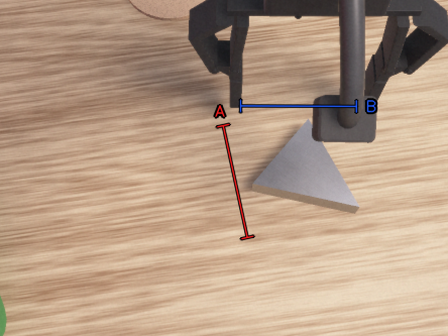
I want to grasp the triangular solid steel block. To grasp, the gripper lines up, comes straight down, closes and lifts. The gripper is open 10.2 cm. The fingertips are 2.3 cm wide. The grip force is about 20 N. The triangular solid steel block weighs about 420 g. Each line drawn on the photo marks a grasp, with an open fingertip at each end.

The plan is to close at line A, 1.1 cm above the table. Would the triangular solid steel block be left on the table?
Yes
